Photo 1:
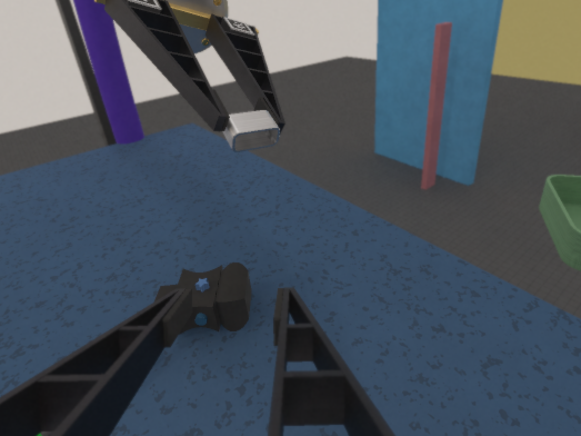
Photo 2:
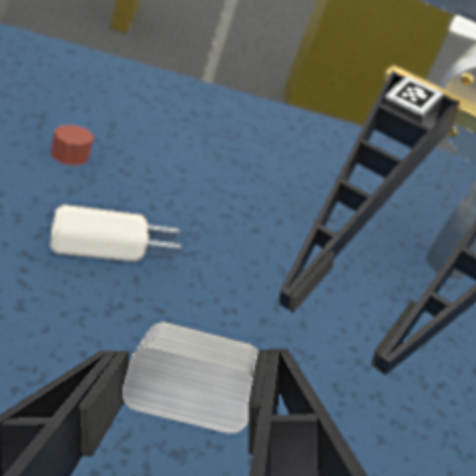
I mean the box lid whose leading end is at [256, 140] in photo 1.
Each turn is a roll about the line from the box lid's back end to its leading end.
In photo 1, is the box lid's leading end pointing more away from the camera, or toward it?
Toward
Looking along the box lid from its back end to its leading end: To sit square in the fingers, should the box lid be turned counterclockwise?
Yes
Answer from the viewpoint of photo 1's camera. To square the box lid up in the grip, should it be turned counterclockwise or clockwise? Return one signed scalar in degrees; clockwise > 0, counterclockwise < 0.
16
